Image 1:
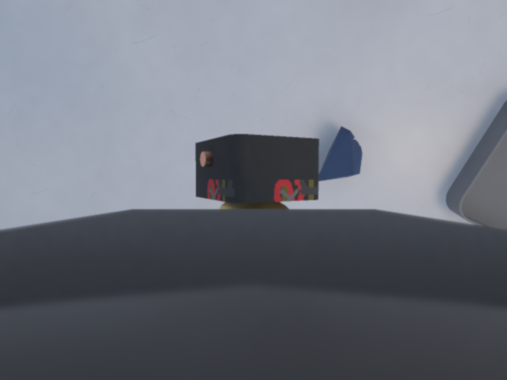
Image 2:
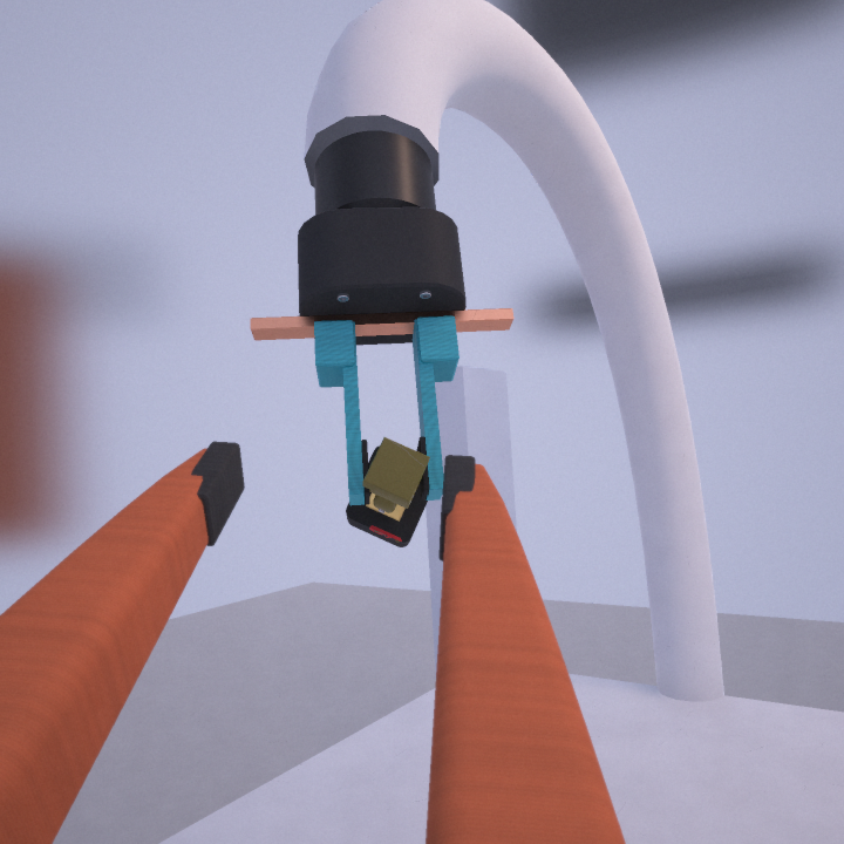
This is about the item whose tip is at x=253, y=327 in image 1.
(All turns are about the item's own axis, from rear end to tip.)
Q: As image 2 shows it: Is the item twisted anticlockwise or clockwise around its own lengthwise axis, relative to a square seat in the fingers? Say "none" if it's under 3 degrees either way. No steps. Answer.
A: clockwise

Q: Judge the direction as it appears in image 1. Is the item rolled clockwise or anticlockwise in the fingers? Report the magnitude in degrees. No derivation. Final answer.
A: 28.2 degrees anticlockwise

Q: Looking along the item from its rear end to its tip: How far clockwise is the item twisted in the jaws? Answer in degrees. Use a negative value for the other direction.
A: -28.2

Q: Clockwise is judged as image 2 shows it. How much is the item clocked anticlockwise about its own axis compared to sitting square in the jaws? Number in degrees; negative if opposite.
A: -28.2
